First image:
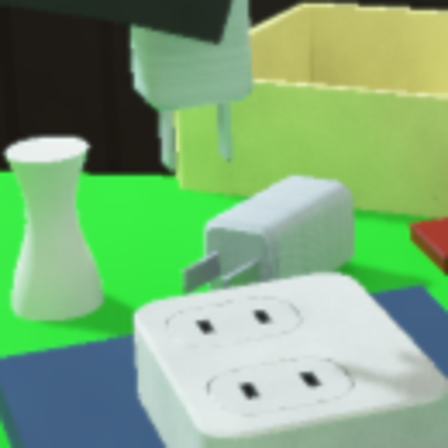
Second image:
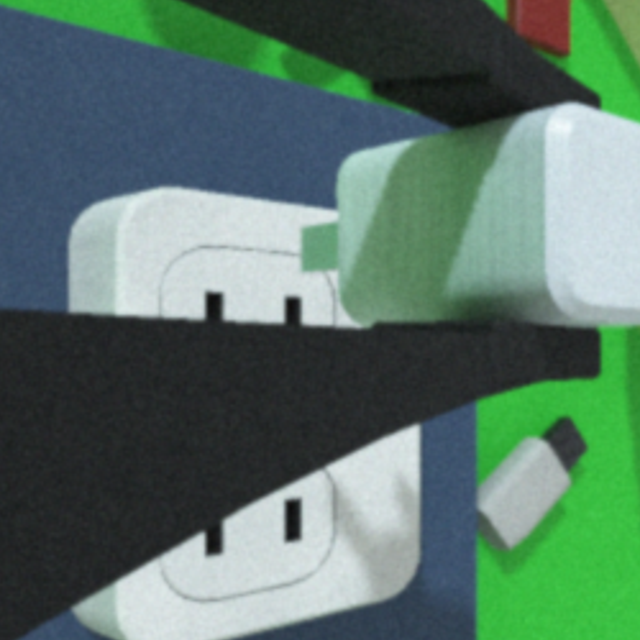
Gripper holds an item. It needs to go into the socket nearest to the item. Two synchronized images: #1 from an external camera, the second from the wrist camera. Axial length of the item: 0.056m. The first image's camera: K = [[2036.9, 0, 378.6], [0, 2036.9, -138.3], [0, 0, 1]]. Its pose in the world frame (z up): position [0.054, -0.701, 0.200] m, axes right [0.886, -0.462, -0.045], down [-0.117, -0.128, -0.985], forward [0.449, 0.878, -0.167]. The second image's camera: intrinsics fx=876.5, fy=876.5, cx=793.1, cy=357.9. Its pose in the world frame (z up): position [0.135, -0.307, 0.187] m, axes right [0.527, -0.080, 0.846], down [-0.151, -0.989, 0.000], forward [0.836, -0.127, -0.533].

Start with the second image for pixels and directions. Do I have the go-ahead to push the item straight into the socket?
Not yet. Shift the item 8.4 mm toward the bottom of the picture and 2.8 mm further from the camera. Then push it straight in.
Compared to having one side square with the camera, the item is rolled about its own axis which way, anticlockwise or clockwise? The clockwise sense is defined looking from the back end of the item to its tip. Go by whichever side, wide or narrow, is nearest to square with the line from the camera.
Clockwise
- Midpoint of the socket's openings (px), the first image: (234, 321)
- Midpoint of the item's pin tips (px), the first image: (198, 162)
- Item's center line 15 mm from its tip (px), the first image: (193, 95)
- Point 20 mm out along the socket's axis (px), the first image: (228, 233)
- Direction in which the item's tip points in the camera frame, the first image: [0.05, 0.99, 0.16]
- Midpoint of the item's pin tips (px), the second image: (348, 255)
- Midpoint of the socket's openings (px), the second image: (255, 316)
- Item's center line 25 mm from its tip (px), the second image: (458, 241)
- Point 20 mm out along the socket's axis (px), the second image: (320, 313)
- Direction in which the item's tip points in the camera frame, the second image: [-0.85, 0.01, 0.53]
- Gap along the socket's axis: 34.2 mm
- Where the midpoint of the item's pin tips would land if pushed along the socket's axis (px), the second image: (230, 268)
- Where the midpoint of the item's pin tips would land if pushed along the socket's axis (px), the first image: (207, 311)
